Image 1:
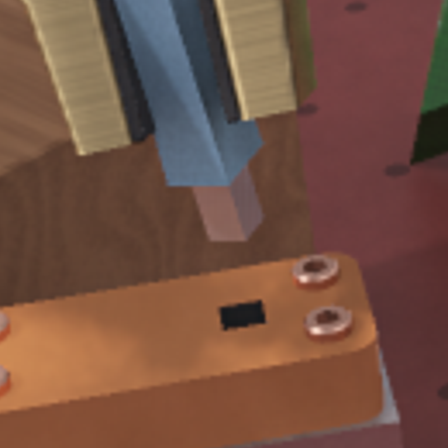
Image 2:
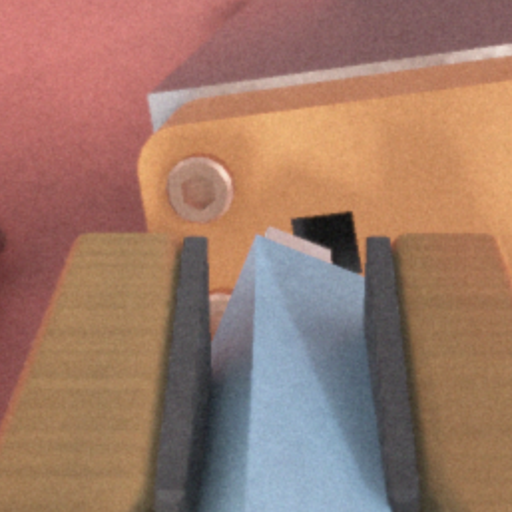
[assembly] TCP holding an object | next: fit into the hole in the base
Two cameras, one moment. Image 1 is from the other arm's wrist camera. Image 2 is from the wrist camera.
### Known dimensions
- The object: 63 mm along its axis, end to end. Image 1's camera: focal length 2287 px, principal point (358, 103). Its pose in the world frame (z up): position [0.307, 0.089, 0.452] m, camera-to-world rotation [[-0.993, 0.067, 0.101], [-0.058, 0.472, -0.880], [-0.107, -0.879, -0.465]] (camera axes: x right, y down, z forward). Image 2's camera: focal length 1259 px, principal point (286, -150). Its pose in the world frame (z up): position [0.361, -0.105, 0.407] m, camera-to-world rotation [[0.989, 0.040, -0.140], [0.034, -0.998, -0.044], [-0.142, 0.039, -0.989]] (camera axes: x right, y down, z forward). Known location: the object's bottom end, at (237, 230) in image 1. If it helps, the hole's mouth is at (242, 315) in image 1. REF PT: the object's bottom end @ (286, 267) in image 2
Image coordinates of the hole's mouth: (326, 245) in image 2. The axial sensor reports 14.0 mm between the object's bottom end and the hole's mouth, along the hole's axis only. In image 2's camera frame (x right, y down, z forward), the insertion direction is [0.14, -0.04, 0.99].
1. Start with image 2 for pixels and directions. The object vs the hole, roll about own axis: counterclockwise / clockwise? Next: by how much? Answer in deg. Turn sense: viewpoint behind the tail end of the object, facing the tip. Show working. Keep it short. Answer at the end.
Across its tip, its midline runs from (256, 254) to (317, 279)
Matched to the hole, that would run from (254, 272) to (319, 261)
So it's rolled about 32° clockwise
Answer: clockwise, 32°

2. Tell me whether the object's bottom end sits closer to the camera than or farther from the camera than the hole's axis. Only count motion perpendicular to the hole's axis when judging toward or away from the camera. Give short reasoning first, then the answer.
Image 2: tip at (286, 267), hole at (326, 245)
Image 1: tip at (237, 230), hole at (242, 315)
Let g be the gap along the axis, d the offset away from image 2's camera, and s the offset to the right in image 2
s ≈ -2.4 mm
In image 2 it looks 2.4 mm out along the axis: 0.35 g + 0.94 d + 0.03 s = 2.4
In image 1 it looks 9.9 mm out along the axis: 0.84 g + 0.48 d + 0.25 s = 9.9
Solving: g = 14.0 mm, d = -2.6 mm
Answer: closer

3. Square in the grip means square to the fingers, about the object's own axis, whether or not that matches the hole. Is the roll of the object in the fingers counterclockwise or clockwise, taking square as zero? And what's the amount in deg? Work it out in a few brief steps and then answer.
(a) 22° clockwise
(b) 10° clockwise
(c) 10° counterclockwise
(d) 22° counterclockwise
Across its tip, its midline runs from (256, 254) to (317, 279)
Square in the fingers, that would run from (253, 267) to (320, 267)
So it's rolled about 22° clockwise
Answer: a

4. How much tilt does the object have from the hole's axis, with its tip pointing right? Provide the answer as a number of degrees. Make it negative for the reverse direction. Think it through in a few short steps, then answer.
Tip at (286, 267)
30 mm back along its center line: (286, 492)
If it were straight, that would be at (203, 481)
The difference has a component of 82.1 px right
At about 19.79 px/mm, that's 82.1 / 19.79 = 4.1 mm
Its tail end leans asin(4.1 / 30) = 8° that way, so its tip points left
Answer: -8
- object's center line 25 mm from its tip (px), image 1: (177, 44)
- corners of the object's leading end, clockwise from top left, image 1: (228, 218), (264, 218), (246, 241), (209, 241)
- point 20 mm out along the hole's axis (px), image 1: (220, 173)
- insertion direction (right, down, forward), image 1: [0.11, 0.88, 0.46]
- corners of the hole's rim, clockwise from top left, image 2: (290, 218), (352, 210), (362, 273), (300, 280)
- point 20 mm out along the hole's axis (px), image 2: (294, 345)
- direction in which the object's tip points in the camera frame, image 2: [0.00, -0.05, 1.00]
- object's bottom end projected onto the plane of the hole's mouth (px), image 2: (309, 207)
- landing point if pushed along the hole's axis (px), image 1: (252, 329)

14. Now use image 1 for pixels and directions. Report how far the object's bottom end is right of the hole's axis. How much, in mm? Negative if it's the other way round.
+0.9

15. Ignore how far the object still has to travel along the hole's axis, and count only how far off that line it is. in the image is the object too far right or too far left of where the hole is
too far right

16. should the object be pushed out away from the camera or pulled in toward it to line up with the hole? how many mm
pushed out away from the camera, 3.4 mm

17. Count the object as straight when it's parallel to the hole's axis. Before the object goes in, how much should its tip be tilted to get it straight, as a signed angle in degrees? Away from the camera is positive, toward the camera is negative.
+2°
